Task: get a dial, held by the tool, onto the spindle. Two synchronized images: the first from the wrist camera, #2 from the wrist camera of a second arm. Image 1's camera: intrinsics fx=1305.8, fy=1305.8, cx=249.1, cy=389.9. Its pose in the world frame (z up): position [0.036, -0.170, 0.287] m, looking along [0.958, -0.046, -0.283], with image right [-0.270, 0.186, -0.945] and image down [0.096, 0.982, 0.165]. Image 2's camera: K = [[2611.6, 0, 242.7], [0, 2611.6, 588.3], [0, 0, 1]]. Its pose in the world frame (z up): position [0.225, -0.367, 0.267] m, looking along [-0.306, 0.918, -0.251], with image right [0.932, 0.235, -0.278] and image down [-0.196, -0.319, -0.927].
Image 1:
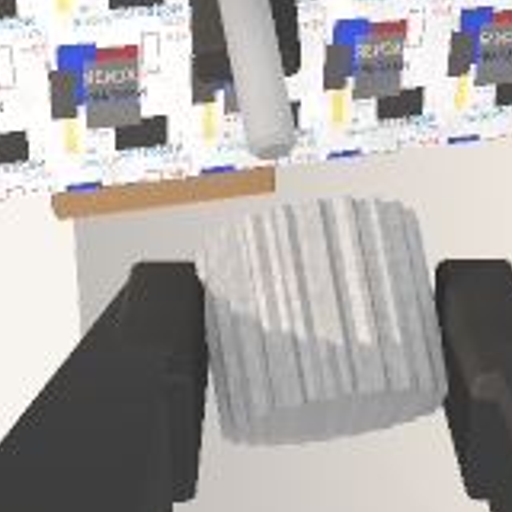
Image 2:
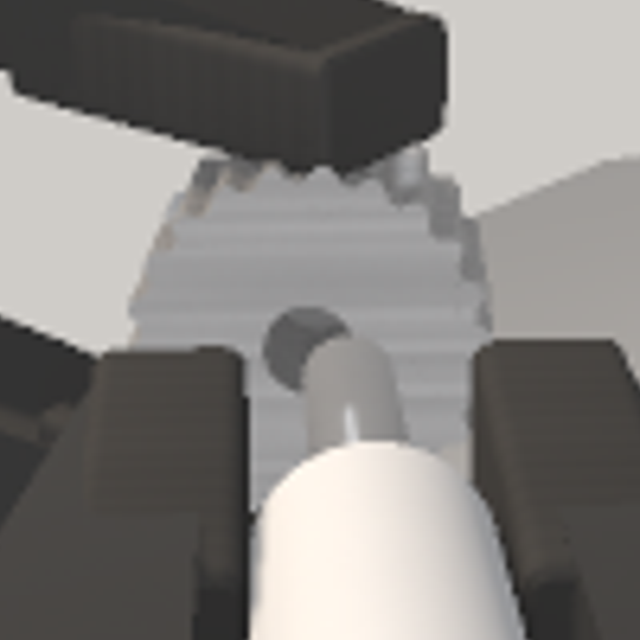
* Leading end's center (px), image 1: [305, 240]
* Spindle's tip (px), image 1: [273, 152]
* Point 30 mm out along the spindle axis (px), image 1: [321, 390]
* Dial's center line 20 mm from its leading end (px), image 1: [335, 408]
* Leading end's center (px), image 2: [308, 350]
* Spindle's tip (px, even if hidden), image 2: [348, 376]
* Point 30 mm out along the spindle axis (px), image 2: [334, 275]
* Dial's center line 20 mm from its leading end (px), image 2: [319, 282]
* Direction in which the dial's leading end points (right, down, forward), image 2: [-0.06, 0.35, -0.93]
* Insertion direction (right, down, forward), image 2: [0.00, 0.33, -0.94]
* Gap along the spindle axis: 13 mm
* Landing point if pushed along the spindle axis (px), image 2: [312, 398]
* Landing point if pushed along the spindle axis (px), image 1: [285, 141]
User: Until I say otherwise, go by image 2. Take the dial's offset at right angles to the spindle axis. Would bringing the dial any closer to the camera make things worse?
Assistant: No
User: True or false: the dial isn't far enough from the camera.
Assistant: False
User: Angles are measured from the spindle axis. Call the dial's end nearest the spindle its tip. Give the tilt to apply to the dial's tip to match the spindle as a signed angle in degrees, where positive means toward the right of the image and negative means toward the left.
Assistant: +4°
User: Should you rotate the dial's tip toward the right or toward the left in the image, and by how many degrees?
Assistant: Toward the right, 4°
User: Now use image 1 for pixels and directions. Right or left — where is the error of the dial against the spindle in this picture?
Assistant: Right
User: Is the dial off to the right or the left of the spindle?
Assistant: It's off to the right.
